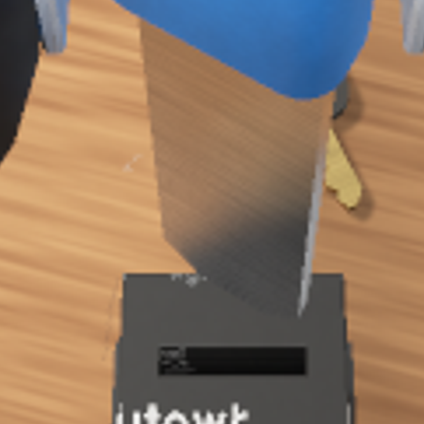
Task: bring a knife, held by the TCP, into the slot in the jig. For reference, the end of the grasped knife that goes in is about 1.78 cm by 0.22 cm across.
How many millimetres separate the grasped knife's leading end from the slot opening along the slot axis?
Can't tell exactly from nearly end-on: probably 20 to 41 mm. A look from the side would help.
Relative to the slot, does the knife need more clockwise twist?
No.
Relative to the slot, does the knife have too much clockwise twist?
Yes.
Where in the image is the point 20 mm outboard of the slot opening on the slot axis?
(233,315)
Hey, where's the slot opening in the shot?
(233,360)
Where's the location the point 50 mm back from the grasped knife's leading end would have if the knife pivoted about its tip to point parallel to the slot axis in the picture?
(234,119)
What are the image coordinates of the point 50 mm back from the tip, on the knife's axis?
(234,119)
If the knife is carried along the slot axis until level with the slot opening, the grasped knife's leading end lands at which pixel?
(234,344)
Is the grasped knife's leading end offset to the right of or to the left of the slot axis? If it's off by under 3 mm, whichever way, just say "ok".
ok
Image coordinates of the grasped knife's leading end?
(234,290)
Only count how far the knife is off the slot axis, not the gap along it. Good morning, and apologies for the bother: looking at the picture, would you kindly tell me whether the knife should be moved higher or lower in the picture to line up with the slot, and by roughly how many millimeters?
Lower, by 2.0 mm
